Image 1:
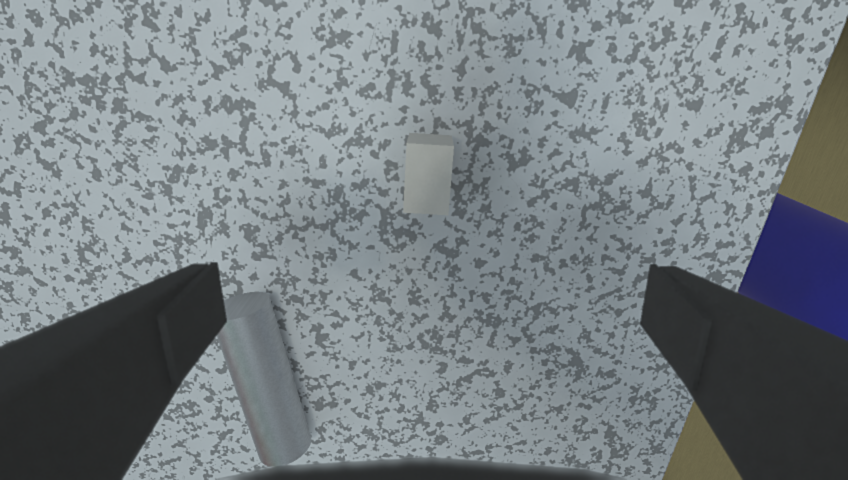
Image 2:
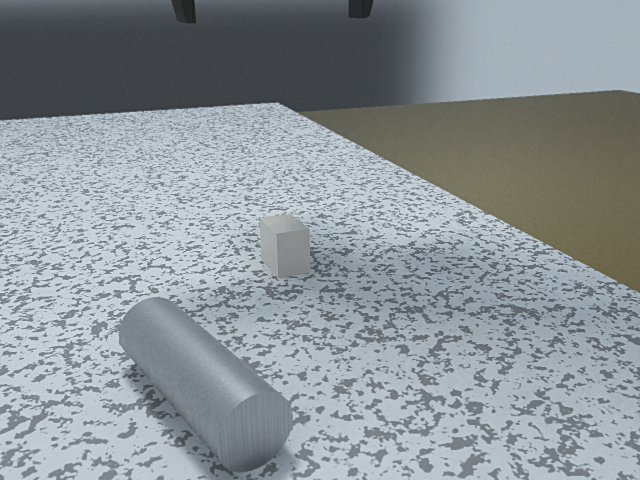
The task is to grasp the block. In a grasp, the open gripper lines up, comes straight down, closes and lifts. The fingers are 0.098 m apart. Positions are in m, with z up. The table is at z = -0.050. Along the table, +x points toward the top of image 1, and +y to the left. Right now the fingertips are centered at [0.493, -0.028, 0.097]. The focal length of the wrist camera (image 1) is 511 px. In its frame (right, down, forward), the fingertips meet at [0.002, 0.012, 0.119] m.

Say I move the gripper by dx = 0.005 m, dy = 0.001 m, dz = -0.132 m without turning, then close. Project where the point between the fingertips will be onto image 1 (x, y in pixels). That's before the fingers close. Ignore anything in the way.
[429, 157]

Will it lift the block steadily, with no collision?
Yes.

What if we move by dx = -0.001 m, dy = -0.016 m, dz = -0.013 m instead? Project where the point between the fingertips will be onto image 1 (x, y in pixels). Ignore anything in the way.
[494, 275]

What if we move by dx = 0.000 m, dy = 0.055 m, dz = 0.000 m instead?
[195, 291]

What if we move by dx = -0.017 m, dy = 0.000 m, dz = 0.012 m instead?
[431, 385]

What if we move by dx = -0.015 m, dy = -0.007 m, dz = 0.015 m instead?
[462, 388]
